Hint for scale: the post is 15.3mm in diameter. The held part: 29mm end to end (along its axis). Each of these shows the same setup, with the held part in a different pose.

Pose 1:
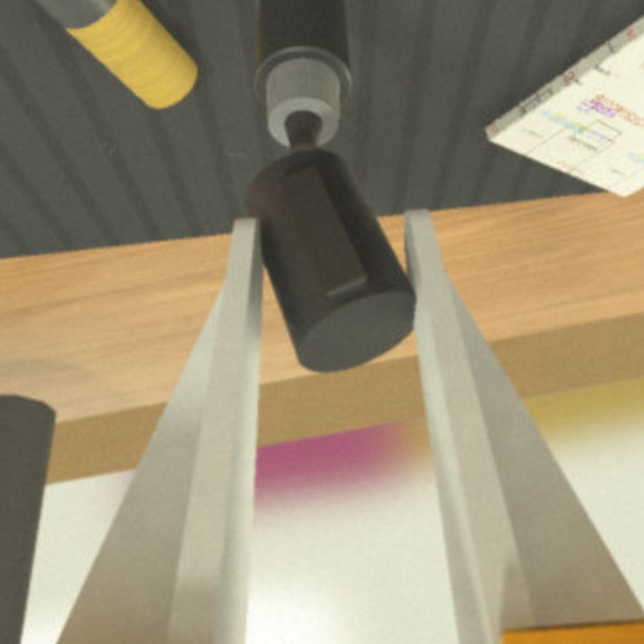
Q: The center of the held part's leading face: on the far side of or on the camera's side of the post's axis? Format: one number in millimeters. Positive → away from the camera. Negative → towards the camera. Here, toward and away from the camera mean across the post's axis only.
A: -4.2
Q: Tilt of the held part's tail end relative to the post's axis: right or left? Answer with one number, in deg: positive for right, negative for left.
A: 18
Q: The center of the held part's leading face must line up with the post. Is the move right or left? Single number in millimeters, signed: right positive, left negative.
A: 0.9

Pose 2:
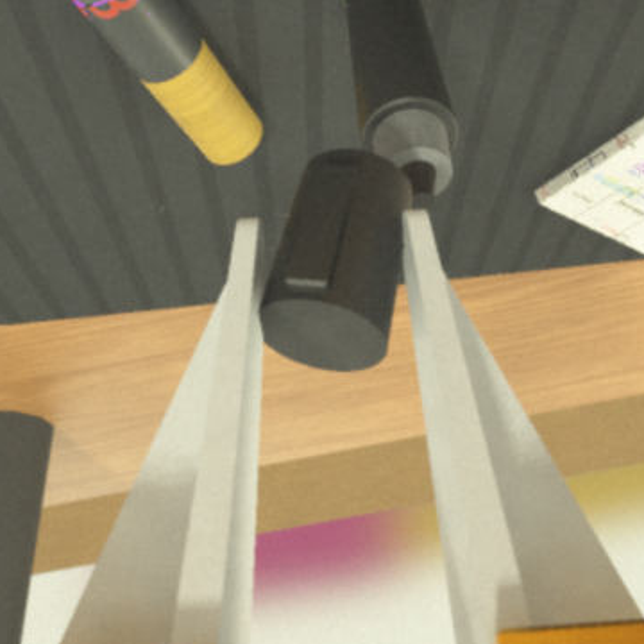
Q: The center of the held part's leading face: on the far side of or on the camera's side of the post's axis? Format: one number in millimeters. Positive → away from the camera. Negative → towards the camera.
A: -10.2
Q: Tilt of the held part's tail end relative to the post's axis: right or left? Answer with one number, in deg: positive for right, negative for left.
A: -15
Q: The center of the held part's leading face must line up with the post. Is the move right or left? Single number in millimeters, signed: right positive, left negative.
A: 11.1
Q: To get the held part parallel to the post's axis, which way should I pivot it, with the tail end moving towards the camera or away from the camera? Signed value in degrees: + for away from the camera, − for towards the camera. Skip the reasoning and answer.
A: -4

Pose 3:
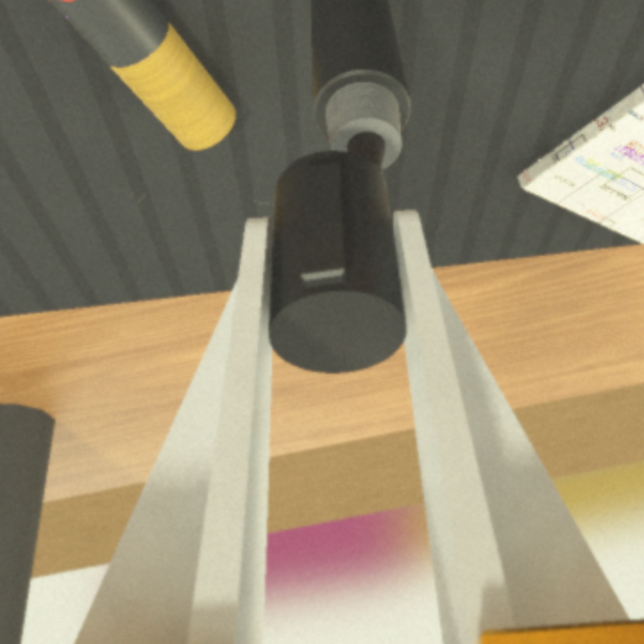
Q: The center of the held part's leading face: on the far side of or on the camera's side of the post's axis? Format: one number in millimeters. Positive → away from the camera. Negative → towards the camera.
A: -3.7
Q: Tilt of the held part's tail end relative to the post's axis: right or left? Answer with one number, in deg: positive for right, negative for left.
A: 0
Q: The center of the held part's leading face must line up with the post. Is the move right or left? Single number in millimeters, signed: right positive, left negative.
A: 7.0
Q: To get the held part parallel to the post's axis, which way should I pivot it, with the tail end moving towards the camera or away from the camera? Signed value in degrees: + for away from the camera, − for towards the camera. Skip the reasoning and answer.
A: 0

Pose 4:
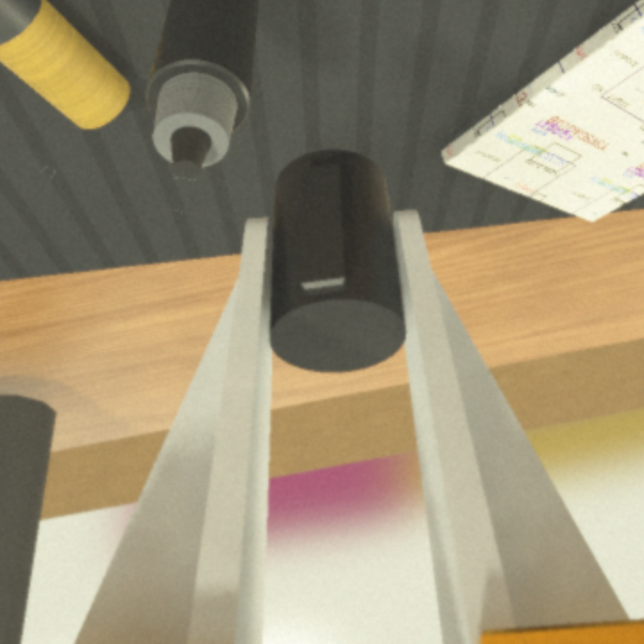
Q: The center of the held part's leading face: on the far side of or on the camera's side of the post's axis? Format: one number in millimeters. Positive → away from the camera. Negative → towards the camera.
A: -4.5
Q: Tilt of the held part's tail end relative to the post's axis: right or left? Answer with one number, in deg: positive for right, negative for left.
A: 0
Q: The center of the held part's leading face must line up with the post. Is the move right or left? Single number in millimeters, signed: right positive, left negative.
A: -25.2
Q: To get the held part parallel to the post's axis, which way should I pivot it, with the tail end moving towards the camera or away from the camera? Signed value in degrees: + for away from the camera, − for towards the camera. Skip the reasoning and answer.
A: 0
